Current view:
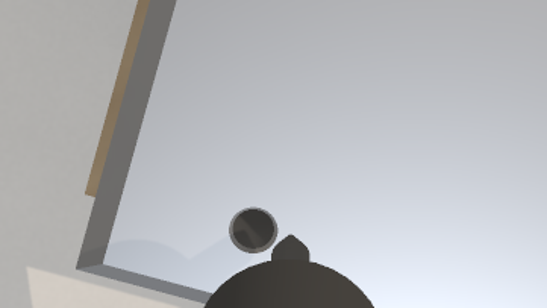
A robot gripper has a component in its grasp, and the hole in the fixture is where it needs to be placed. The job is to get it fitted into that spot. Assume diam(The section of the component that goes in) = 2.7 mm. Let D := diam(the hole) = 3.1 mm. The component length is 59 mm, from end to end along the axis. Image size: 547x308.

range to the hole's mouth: 11.0 cm
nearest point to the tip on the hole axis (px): (253,255)
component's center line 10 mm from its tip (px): (290,291)
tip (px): (290,236)

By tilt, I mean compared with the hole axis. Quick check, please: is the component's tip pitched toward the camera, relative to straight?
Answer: No

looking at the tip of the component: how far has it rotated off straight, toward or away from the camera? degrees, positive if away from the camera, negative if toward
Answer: +4°

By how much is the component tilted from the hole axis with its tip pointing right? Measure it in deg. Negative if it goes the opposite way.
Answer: 1

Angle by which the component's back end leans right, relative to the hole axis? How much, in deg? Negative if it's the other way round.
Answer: -1
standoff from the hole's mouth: 4.3 mm

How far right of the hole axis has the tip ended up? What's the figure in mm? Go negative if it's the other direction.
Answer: 2.7

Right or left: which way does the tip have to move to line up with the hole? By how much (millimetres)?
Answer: 2.7 mm left
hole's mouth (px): (253,230)
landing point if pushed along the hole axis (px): (289,212)
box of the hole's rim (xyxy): [232, 210, 274, 249]

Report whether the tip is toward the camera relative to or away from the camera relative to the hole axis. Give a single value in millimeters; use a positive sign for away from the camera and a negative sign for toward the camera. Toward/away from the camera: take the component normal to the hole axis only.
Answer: -1.3
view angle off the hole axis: 23 deg
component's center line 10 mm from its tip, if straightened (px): (294,301)
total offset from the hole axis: 3.0 mm
